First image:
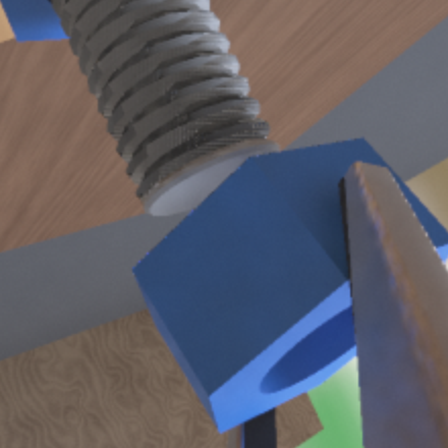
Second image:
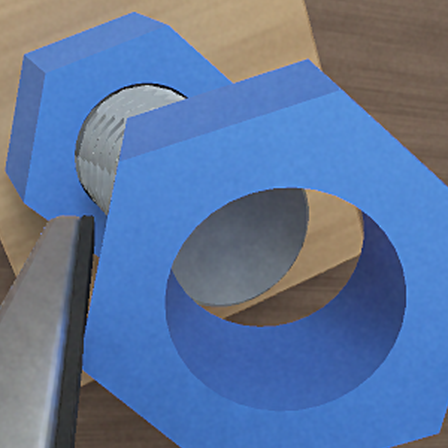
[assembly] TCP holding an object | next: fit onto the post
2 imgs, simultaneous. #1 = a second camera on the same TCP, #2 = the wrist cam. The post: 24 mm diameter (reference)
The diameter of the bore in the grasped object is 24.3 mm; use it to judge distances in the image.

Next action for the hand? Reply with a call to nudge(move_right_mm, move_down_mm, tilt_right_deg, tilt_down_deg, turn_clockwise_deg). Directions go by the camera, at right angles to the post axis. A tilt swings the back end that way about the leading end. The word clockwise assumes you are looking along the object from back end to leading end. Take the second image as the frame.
nudge(-0.1, 2.4, 18, 1, 0)
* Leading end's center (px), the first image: x=252, y=235
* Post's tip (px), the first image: x=214, y=184
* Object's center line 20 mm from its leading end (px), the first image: x=329, y=340
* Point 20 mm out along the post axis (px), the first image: x=269, y=302
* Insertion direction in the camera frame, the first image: [-0.41, -0.89, 0.18]
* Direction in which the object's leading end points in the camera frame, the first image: [-0.52, -0.73, 0.43]
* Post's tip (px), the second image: x=233, y=228
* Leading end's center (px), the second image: x=264, y=235
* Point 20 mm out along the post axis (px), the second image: x=301, y=286
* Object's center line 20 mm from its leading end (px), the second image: x=285, y=301
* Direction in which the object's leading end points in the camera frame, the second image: [0.00, -0.26, 0.97]
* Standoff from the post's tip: 10 mm
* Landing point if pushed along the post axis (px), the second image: x=234, y=211
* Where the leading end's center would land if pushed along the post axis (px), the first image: x=227, y=180
